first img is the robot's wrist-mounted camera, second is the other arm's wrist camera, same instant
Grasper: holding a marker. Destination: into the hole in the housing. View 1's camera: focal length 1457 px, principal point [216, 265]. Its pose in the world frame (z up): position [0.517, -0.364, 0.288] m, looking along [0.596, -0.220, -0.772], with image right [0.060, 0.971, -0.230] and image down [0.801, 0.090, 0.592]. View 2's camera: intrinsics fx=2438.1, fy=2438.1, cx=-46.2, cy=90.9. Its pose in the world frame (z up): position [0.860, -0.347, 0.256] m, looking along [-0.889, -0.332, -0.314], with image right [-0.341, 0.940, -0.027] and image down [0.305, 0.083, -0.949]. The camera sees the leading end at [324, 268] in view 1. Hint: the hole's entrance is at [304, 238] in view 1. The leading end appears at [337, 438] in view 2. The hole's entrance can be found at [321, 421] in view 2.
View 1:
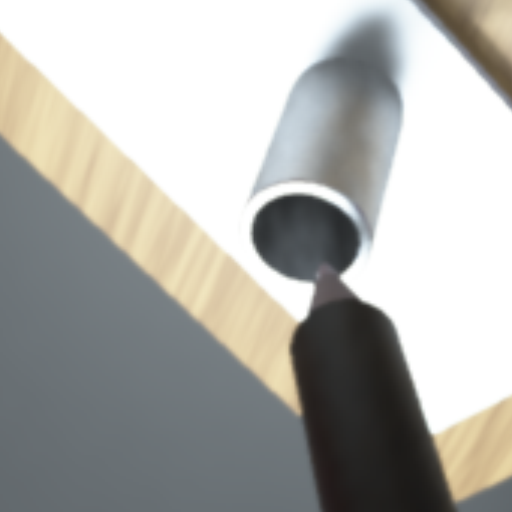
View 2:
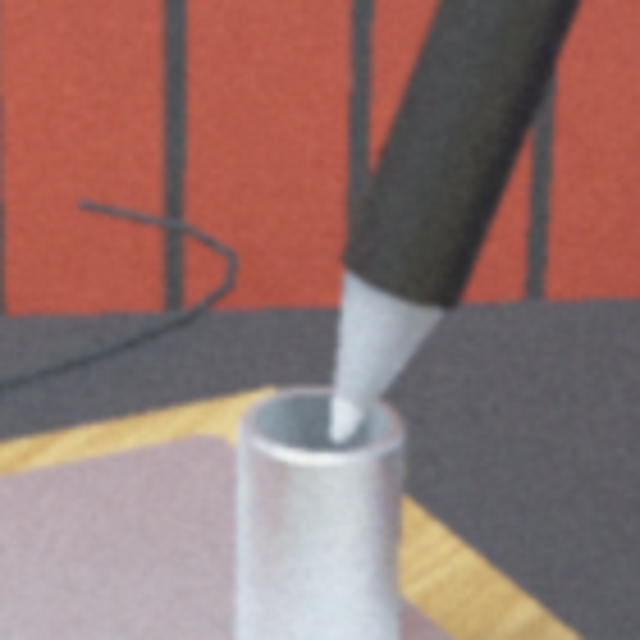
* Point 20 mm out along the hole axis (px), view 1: [273, 337]
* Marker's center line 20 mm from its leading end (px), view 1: [346, 352]
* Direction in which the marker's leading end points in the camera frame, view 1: [-0.06, -0.49, 0.87]
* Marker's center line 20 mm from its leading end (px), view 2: [404, 268]
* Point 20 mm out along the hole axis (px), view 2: [325, 248]
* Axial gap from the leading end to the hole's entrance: 0.4 mm
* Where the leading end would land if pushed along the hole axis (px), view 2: [337, 441]
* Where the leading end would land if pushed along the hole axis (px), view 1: [325, 266]
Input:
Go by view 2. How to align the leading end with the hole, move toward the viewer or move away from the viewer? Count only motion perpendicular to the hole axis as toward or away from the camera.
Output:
Away
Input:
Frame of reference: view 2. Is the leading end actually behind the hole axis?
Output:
No
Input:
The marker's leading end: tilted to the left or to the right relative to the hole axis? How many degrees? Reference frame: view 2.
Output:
18 deg left
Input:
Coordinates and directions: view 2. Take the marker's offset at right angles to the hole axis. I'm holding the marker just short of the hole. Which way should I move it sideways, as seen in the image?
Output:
Left.
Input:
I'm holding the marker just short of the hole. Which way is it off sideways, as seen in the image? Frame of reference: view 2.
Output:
Right.
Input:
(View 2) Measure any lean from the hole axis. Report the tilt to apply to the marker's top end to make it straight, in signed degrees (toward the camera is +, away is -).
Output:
+4°
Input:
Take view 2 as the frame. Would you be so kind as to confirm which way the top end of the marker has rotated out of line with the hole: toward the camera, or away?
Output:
Away
